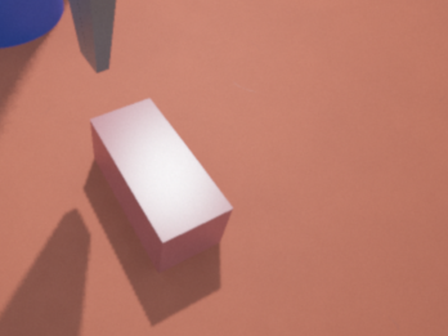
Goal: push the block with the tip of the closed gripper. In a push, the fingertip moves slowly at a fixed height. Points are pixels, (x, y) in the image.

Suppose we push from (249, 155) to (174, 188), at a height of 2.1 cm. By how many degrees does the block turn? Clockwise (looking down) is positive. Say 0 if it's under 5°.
16
